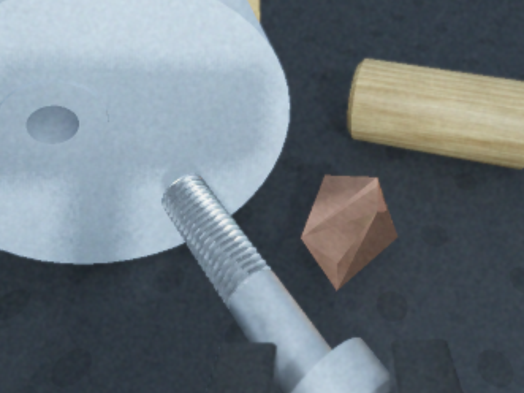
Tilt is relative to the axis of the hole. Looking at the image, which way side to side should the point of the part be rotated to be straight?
Right

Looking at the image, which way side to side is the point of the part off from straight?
Left

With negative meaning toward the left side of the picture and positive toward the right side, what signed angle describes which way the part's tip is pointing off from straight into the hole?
-21°

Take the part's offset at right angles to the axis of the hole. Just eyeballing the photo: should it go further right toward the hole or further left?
It should go further left.

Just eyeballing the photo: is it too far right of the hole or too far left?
It's too far right.

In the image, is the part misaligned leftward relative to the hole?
No

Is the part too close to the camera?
No.

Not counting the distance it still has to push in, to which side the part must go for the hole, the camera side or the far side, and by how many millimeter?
To the camera side, 3.9 mm.

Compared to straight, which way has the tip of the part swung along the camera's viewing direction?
Toward the camera
